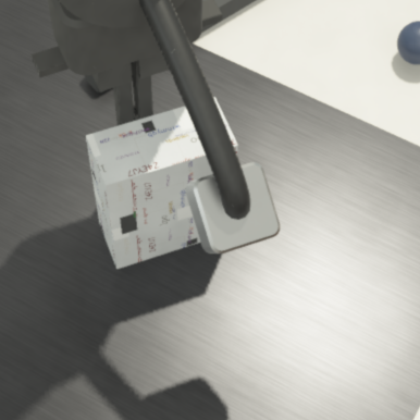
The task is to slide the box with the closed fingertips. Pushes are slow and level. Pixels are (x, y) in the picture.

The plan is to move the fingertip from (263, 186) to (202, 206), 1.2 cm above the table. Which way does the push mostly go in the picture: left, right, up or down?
left

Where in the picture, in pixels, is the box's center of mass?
(163, 186)

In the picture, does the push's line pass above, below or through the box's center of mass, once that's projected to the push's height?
Through it

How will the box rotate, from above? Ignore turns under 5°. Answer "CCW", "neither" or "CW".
neither
